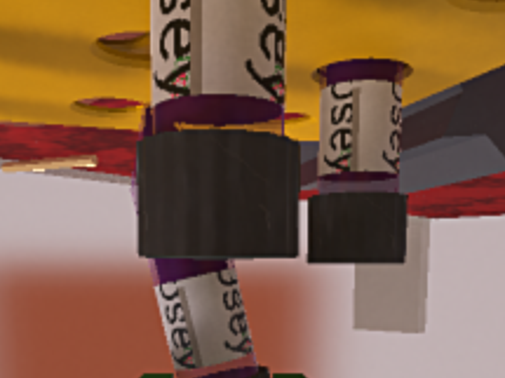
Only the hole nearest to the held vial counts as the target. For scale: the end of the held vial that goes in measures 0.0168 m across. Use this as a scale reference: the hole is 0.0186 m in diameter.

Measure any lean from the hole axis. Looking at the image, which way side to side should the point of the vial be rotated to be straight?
Right

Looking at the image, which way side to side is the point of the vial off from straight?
Left

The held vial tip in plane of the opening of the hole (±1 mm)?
no

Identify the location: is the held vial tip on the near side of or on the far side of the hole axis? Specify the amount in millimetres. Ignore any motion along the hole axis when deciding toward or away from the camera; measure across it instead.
far side, 4 mm

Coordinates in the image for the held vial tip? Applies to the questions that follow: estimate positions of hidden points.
(153, 103)

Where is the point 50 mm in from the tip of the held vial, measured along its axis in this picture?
(212, 350)

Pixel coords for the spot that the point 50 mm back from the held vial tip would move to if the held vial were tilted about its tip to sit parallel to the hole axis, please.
(156, 356)

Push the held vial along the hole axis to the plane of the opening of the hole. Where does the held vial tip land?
(152, 58)

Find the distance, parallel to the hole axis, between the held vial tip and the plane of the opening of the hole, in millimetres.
8 mm

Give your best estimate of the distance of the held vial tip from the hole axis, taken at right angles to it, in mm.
4 mm

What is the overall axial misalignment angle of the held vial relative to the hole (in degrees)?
13°
